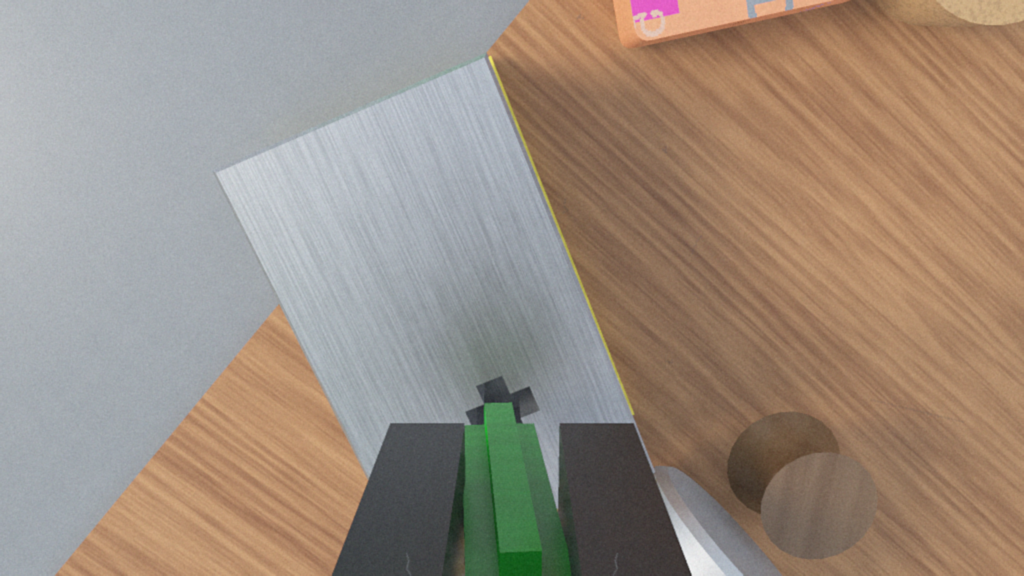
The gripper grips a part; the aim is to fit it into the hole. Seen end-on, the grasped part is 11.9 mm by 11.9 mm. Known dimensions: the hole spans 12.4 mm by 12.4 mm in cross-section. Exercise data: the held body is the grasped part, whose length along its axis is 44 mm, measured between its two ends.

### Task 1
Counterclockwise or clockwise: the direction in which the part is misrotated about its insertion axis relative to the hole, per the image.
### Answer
clockwise
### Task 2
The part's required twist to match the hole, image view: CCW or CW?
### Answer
CCW
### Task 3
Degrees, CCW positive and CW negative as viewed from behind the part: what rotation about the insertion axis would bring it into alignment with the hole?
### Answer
22°
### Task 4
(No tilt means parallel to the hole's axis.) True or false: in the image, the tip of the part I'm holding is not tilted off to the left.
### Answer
False
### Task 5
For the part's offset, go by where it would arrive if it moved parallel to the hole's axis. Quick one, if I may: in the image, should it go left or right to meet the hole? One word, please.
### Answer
right
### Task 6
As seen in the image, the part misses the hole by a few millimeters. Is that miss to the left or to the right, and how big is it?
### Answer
To the left, 0.9 mm
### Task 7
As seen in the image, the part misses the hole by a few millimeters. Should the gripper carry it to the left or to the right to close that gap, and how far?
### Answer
To the right, 0.9 mm
